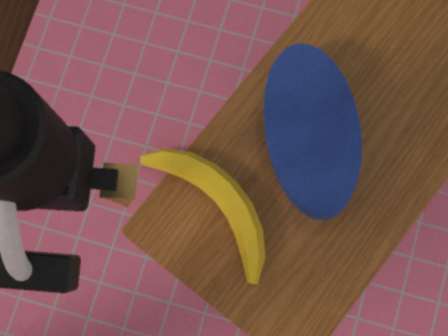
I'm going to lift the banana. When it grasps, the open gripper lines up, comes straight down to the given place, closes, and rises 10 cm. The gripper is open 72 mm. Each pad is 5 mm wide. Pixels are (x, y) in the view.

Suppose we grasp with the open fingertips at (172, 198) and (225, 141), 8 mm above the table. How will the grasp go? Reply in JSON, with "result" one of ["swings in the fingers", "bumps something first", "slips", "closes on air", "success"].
{"result": "success"}
